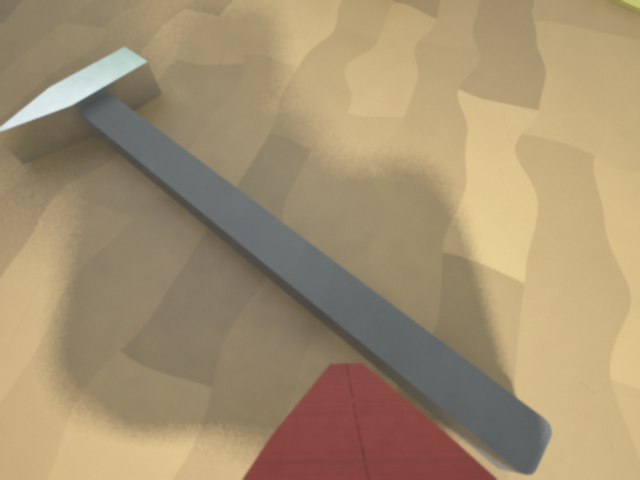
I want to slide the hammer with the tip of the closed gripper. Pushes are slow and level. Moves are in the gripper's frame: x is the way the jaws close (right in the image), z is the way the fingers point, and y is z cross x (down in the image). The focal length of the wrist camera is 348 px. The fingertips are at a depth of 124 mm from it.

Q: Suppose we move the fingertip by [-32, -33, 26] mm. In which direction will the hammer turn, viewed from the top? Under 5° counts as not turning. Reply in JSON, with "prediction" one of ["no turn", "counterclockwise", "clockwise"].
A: {"prediction": "no turn"}

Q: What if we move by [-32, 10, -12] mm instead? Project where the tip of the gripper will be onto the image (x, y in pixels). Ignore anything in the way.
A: [250, 422]
